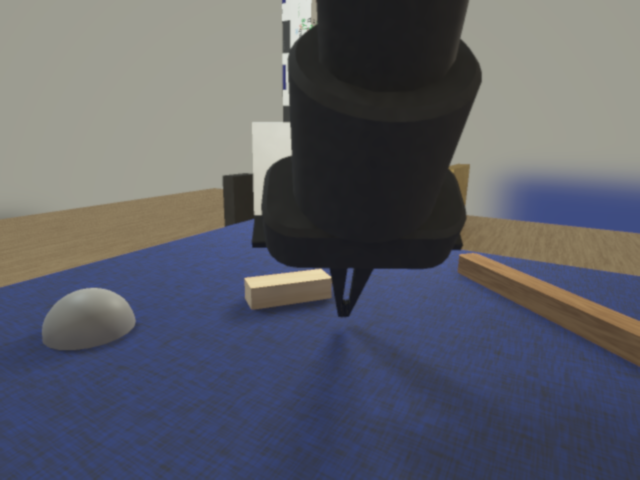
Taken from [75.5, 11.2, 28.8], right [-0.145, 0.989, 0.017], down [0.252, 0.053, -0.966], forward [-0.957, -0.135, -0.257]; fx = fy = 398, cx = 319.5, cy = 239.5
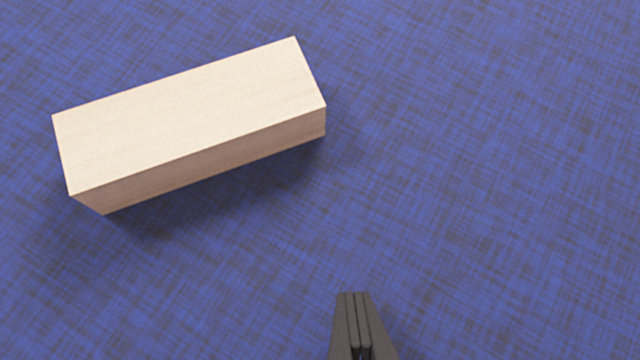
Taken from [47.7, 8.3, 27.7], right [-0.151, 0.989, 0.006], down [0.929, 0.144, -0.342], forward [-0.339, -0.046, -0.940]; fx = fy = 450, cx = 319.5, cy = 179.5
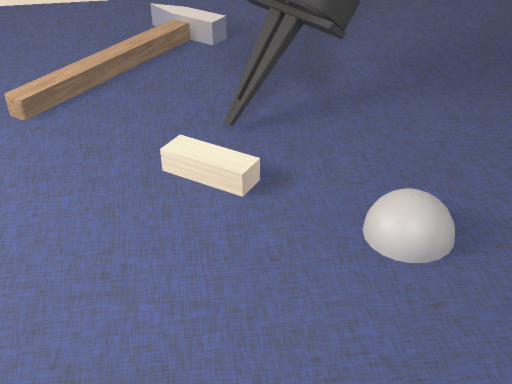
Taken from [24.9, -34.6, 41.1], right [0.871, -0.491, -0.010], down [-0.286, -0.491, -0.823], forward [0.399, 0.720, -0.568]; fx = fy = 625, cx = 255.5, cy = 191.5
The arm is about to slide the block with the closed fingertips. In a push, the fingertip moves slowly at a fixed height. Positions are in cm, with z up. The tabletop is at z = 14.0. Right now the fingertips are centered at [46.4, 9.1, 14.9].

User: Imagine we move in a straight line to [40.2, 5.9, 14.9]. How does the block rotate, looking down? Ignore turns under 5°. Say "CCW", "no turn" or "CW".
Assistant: CCW

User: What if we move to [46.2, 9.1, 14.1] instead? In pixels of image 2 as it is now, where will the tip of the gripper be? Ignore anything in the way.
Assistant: [351, 296]

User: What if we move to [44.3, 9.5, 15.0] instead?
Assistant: [378, 226]
